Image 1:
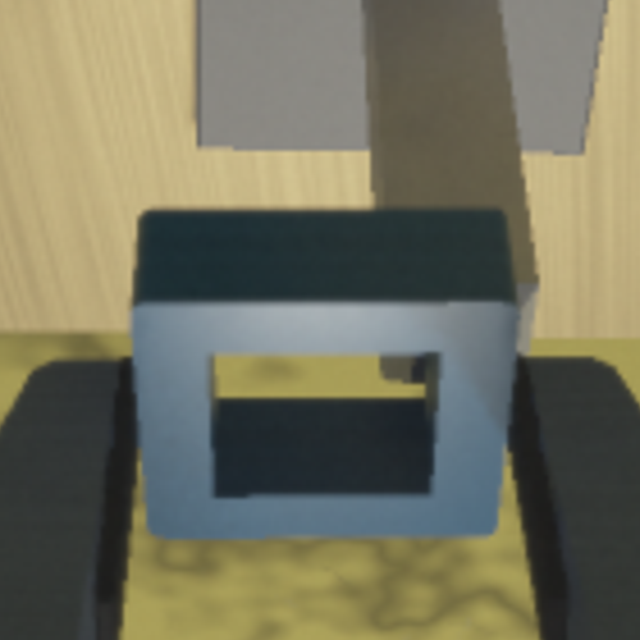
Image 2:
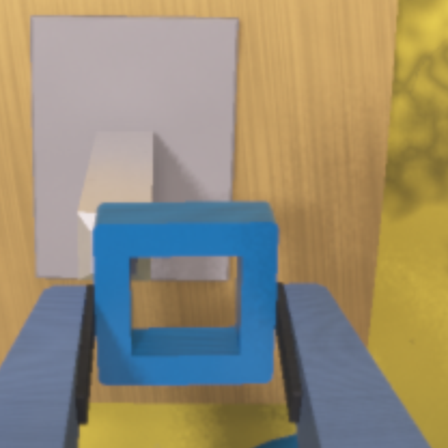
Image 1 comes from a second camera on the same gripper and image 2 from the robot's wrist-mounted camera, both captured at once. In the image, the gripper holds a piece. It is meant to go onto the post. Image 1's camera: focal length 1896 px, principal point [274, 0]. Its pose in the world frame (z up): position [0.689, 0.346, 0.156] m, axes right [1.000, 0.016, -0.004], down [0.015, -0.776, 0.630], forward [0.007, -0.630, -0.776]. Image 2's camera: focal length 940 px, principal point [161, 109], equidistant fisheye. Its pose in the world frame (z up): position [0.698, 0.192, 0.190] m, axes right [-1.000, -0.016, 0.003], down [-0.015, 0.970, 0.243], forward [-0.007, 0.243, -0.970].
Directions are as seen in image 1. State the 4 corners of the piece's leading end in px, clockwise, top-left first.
[136, 205], [509, 204], [485, 438], [154, 439]
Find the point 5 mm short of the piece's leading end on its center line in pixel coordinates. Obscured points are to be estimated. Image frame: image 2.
[185, 296]
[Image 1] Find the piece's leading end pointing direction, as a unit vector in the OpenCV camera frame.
[0.00, -0.63, 0.78]
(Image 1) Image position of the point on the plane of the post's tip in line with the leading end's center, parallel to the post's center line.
[321, 316]
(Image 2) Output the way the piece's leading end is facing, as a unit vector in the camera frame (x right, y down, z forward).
[0.00, -0.24, 0.97]
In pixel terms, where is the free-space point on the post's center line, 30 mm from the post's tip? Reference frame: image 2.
[102, 356]
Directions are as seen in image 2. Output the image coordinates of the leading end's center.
[184, 281]
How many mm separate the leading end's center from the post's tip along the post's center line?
1.1 mm
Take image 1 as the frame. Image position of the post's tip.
[460, 354]
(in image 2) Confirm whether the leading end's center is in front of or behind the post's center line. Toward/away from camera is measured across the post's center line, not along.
Behind
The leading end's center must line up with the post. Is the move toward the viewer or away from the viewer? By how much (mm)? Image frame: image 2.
3.6 mm toward
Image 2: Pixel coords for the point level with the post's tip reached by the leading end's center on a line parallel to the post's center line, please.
[183, 278]
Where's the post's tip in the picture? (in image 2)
[114, 252]
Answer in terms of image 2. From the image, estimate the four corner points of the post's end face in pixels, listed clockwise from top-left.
[90, 230], [137, 231], [137, 274], [90, 273]
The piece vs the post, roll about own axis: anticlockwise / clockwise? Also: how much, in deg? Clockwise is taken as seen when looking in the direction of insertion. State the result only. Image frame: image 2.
1° anticlockwise
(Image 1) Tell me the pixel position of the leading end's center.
[321, 328]
